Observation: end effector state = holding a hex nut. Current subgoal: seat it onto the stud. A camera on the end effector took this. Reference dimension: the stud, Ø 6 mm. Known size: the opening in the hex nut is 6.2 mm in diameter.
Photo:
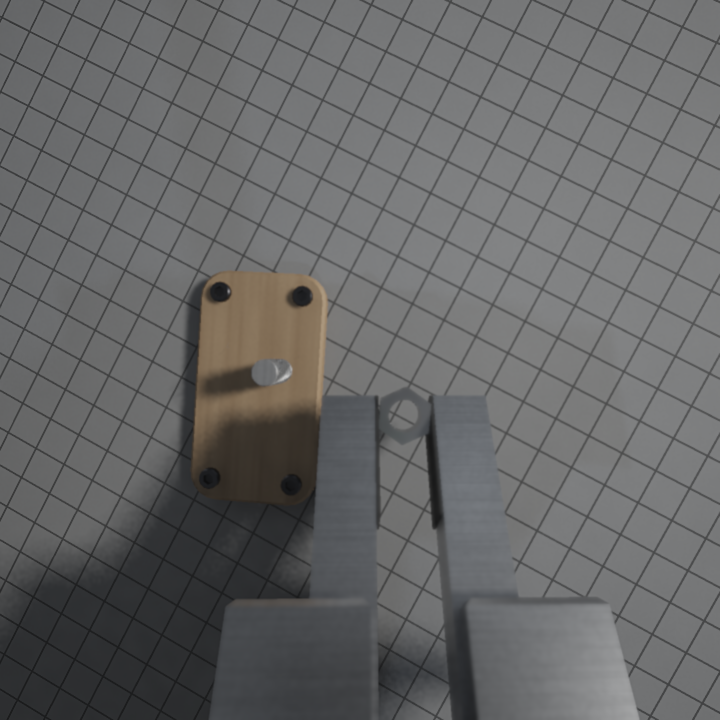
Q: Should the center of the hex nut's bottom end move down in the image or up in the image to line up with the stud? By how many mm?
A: Up, 8.1 mm
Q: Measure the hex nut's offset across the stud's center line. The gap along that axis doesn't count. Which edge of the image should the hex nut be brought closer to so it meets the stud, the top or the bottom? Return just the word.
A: top
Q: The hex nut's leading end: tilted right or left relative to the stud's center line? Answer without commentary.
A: Left
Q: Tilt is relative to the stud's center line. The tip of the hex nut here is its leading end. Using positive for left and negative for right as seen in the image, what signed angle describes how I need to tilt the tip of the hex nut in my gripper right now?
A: -5°
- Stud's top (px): (264, 372)
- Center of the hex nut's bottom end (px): (402, 414)
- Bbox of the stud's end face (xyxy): [250, 359, 277, 386]
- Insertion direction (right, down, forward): [0.07, 0.00, 1.00]
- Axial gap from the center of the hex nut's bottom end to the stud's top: 3.4 mm
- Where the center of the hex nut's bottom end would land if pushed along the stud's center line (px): (402, 412)
